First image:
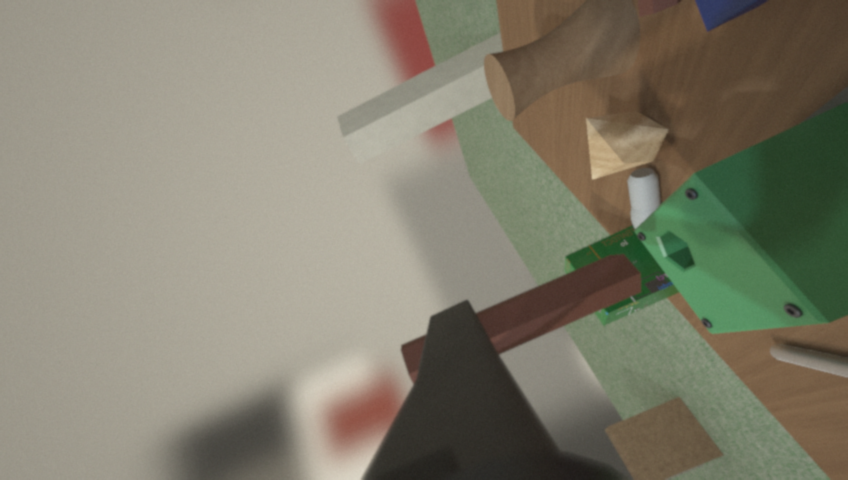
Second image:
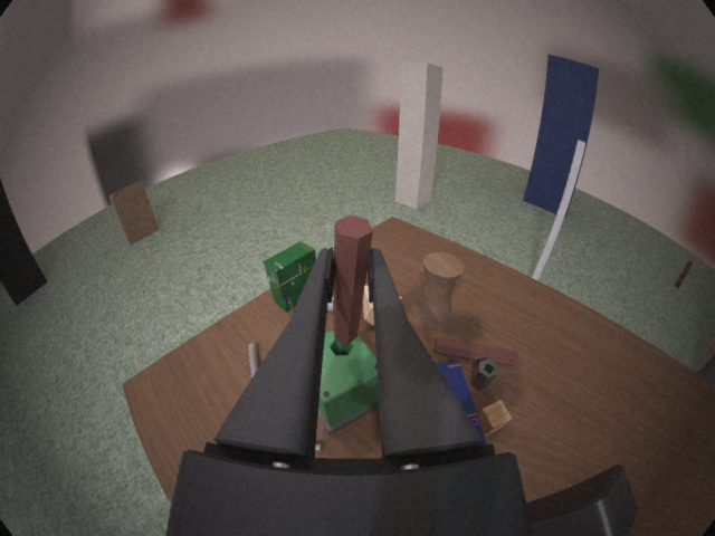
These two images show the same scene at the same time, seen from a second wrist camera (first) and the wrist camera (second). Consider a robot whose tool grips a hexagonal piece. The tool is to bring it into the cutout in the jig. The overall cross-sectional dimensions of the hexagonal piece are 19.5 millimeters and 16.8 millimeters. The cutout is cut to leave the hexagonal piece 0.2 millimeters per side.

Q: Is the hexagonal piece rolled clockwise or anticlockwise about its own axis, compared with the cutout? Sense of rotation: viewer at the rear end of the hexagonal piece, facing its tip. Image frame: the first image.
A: clockwise
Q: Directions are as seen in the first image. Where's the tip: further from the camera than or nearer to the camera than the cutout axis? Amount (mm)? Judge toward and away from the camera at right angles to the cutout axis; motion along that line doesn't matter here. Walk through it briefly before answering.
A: The first image: tip at [624, 272], cutout at [674, 250]
The second image: tip at [344, 333], cutout at [341, 346]
Let g be the gap along the axis, d the offset away from the first image's camera, and s the offset downward in the first image
s ≈ -0.1 mm
In the first image it looks 19.7 mm out along the axis: 0.88 g + 0.48 d = 19.7
In the second image it looks 9.5 mm out along the axis: 0.58 g + 0.75 d - 0.31 s = 9.5
Solving: g = 26.8 mm, d = -8.1 mm
Answer: 8.1 mm nearer
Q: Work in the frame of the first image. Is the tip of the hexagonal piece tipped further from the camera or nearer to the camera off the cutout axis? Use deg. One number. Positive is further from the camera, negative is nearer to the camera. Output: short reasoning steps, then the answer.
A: If it were straight, the hexagonal piece would be seen about 68° from end-on
It's seen about 60° from end-on
Its rear end leans 68 - 60 = 8° nearer to the camera, so its tip points further from the camera
Answer: 8
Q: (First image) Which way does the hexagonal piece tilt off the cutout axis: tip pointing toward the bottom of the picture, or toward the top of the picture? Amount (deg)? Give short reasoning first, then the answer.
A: Tip at [624, 272]
50 mm back along its center line: [519, 318]
If it were straight, that would be at [517, 321]
The difference has a component of 1.6 px toward the top of the picture
At about 2.48 px/mm, that's 1.6 / 2.48 = 0.6 mm
Its rear end leans asin(0.6 / 50) = 1° that way, so its tip points toward the bottom of the picture
Answer: 1 deg down
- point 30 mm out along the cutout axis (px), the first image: [611, 279]
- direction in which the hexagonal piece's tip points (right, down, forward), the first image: [0.92, -0.37, 0.08]
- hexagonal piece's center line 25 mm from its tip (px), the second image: [346, 315]
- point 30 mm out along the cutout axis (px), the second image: [339, 323]
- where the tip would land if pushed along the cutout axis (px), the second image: [346, 353]
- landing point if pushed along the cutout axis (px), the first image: [684, 245]
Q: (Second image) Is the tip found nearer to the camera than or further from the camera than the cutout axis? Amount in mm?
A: 7.6 mm nearer
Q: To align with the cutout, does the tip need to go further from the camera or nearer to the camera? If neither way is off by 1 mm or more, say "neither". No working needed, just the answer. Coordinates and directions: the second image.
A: further
